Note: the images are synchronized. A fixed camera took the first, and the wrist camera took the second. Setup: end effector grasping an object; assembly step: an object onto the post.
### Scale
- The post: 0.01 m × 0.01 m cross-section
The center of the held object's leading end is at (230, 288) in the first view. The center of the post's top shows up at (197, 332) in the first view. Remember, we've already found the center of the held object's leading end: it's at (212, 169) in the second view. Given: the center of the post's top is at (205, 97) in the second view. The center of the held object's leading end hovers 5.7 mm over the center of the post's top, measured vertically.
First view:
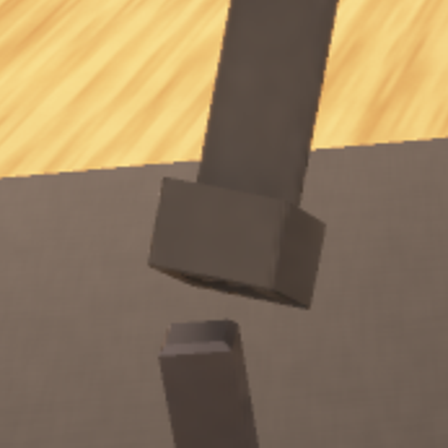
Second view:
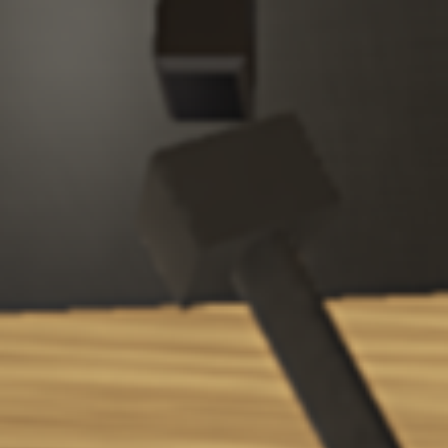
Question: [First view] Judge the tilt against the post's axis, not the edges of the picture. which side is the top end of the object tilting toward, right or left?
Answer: right
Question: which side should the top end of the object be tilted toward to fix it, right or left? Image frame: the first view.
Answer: left
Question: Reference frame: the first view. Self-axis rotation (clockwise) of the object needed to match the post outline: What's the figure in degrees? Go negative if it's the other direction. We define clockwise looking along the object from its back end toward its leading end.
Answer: -15
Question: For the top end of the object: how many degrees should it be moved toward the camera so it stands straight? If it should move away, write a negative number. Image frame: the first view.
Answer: +25°
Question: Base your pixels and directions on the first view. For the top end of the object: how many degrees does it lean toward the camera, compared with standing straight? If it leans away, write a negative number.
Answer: -25°
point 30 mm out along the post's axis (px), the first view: (158, 112)
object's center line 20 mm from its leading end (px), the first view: (257, 140)
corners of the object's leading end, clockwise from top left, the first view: (143, 264), (271, 290), (312, 311), (191, 286)
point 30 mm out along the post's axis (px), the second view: (196, 325)
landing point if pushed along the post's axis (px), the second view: (214, 130)
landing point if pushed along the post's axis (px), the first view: (236, 328)
